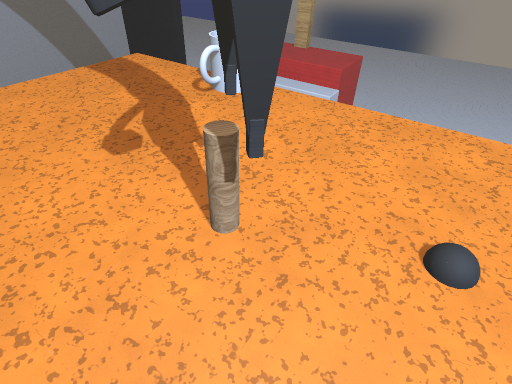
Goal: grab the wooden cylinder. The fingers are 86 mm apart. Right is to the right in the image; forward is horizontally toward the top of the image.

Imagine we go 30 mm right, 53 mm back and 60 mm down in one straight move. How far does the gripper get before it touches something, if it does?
All the way
